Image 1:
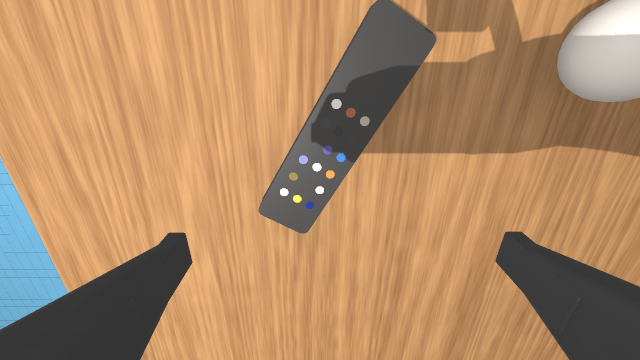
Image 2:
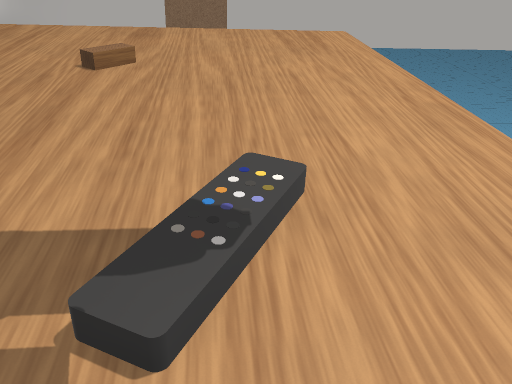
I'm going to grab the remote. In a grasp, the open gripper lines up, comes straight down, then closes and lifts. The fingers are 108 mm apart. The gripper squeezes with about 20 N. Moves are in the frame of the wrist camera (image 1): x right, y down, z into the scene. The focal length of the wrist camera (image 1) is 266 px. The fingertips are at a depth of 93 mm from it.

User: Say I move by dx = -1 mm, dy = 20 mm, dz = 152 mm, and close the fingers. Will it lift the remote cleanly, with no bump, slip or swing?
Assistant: No

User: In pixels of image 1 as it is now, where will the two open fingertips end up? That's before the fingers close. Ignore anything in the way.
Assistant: (269, 226) and (386, 226)

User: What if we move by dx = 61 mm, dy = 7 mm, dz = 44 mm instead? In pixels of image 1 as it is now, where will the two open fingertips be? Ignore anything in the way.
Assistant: (351, 239) and (560, 239)

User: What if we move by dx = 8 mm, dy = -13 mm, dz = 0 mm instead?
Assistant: (211, 211) and (520, 210)

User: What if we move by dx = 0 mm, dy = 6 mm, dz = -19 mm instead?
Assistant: (156, 286) and (543, 284)

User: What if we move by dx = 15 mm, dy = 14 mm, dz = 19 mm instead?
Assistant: (248, 271) and (505, 269)

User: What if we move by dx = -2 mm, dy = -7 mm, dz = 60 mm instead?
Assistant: (237, 207) and (425, 207)

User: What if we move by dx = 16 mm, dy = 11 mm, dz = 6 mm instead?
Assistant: (242, 274) and (530, 272)

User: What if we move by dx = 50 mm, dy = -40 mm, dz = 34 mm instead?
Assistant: (330, 145) and (555, 145)

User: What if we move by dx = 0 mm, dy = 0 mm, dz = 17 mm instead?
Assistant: (210, 237) and (470, 236)
